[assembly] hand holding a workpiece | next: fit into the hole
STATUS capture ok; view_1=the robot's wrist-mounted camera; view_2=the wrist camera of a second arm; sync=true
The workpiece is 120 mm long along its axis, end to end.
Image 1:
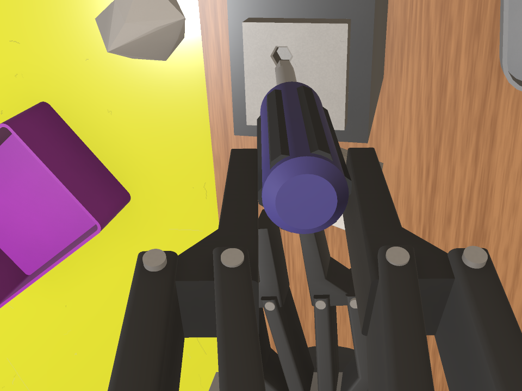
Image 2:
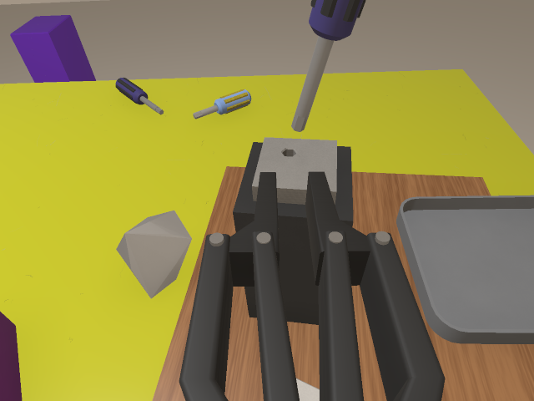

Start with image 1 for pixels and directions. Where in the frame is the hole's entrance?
[281, 56]

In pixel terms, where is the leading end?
[284, 67]

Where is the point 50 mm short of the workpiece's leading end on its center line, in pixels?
[290, 106]

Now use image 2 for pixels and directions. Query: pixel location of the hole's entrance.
[289, 152]

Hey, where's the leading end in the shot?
[297, 128]

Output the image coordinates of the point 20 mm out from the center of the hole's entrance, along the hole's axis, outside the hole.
[289, 122]

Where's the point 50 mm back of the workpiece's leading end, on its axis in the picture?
[325, 40]

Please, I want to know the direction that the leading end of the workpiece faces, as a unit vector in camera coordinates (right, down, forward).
[-0.20, 0.68, 0.71]

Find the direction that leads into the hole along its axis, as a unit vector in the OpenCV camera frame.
[0.04, 0.72, 0.70]

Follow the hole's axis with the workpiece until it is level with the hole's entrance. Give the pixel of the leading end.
[297, 153]

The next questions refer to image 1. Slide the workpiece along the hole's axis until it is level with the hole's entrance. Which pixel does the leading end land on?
[292, 58]

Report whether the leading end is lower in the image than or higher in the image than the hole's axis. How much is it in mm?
lower, 0.5 mm

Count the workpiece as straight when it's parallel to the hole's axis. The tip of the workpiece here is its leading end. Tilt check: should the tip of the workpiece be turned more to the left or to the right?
right

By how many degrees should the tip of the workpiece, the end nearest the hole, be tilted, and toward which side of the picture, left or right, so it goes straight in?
14.4° to the right

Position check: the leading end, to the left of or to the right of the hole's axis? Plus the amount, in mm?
right, 4.7 mm

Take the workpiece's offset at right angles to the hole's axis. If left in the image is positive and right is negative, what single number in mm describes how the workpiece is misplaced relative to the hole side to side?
-4.7 mm
